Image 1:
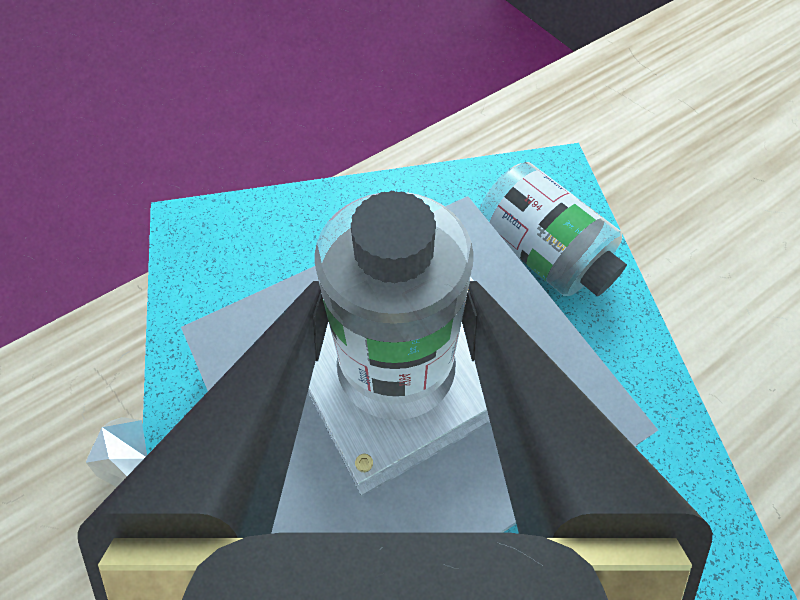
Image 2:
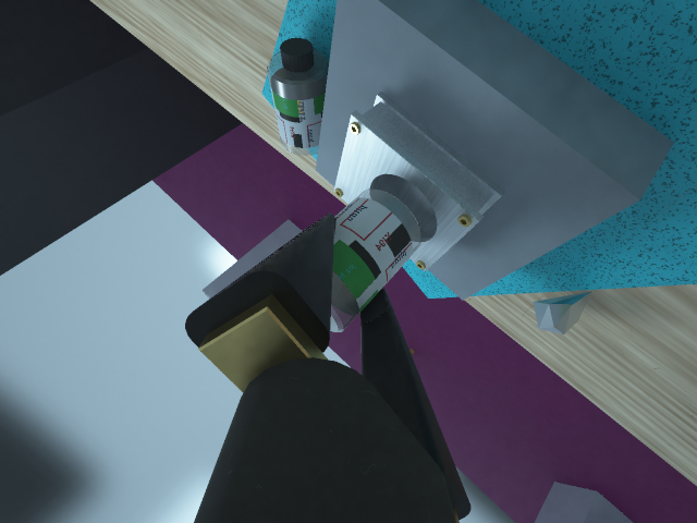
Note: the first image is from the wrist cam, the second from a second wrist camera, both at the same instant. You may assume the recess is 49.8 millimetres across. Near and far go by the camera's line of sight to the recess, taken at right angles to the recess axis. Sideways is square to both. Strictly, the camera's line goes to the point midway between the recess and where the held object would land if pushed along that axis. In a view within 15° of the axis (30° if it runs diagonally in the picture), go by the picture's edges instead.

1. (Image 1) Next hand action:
It's lined up and straight, so push it straight in.
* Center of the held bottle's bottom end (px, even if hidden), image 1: (396,349)
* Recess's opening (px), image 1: (396,361)
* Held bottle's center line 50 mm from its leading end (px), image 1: (394,285)
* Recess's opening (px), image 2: (401,209)
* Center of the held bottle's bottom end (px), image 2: (390,220)
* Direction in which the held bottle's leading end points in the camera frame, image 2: [0.66, -0.65, 0.38]
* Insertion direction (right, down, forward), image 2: [0.66, -0.64, 0.38]
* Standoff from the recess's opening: 10.0 mm
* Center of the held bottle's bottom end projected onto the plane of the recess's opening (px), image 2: (400,210)
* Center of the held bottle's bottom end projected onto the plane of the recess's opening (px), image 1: (396,359)

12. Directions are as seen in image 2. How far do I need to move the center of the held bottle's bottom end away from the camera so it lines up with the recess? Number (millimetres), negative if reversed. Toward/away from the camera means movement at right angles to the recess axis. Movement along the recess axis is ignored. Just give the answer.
-0.9

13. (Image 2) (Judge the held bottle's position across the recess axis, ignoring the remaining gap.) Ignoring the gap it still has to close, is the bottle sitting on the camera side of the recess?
No
